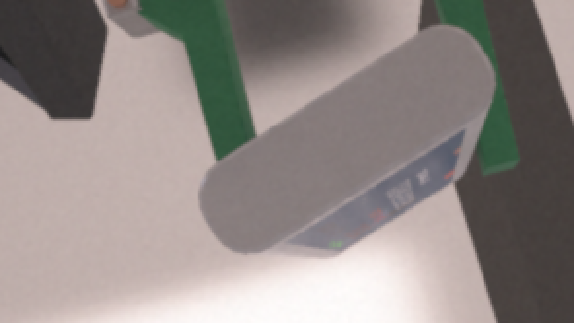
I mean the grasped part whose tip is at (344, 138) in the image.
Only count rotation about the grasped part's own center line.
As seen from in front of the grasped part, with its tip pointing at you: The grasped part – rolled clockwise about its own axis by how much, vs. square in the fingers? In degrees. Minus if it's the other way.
-18

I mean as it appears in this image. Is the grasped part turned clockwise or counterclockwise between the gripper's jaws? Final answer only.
counterclockwise

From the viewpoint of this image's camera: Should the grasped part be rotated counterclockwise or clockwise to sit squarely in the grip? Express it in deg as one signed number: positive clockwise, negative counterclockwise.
18

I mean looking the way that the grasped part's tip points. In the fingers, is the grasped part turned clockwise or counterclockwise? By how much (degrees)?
clockwise, 18°
